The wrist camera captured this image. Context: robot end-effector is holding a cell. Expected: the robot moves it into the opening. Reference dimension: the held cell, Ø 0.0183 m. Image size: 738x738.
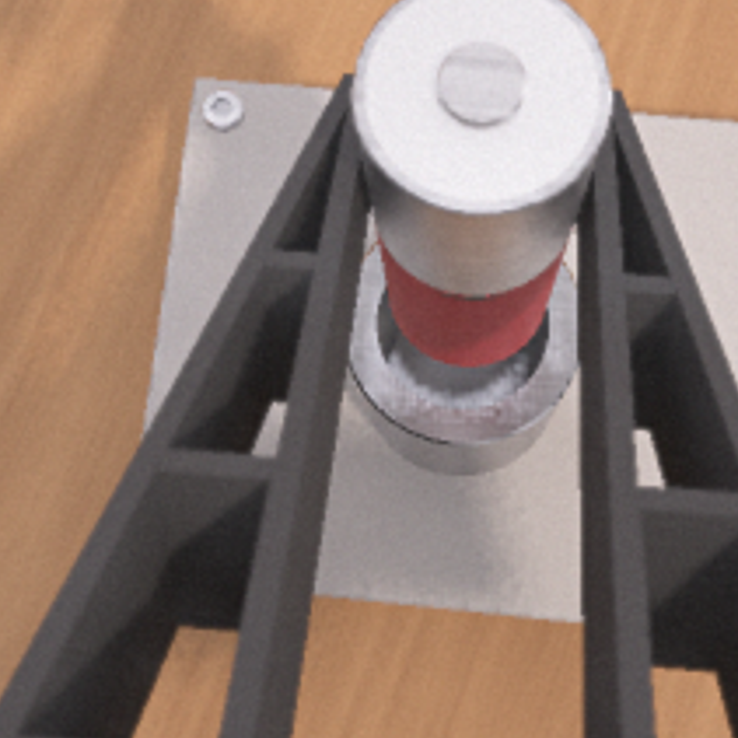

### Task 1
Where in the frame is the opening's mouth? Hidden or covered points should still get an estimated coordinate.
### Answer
(462, 323)
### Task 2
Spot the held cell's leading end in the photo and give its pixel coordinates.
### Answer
(468, 288)
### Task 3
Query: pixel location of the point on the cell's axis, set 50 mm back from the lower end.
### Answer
(477, 154)
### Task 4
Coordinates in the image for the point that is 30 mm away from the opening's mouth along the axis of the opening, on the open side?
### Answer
(466, 264)
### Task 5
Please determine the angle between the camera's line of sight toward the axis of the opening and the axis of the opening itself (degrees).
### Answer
11°
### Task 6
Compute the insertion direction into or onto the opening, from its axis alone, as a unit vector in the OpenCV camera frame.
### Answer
[0.04, 0.27, 0.96]
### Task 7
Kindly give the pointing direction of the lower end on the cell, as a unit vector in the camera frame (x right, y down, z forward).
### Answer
[0.04, 0.27, 0.96]
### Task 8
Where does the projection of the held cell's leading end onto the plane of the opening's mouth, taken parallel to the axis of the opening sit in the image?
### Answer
(467, 302)
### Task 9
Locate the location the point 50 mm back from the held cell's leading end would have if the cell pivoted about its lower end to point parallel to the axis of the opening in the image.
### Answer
(477, 154)
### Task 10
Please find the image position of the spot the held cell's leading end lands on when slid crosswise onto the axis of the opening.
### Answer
(463, 310)
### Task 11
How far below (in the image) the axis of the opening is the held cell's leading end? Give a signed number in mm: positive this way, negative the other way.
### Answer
-2.5
